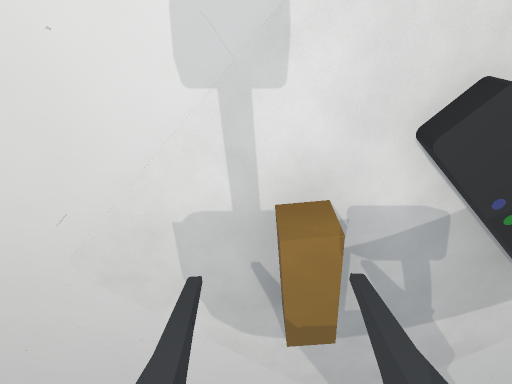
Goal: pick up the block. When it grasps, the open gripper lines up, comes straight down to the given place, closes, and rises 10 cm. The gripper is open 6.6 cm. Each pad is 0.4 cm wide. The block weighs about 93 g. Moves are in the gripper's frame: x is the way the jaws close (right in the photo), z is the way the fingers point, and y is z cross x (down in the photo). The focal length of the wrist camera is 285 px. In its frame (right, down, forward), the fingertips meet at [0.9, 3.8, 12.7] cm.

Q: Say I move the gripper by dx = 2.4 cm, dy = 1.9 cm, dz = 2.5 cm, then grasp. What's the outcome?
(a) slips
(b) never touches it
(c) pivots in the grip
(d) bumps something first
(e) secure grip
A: e

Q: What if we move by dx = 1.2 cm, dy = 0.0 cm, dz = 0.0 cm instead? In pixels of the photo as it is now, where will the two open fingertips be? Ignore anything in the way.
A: [229, 278] and [376, 275]

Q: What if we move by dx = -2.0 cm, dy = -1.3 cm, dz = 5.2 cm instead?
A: [177, 193] and [291, 191]

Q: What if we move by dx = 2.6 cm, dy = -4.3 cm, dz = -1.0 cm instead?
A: [261, 212] and [454, 209]

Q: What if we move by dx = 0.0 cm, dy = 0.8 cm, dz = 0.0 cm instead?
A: [204, 291] and [346, 288]
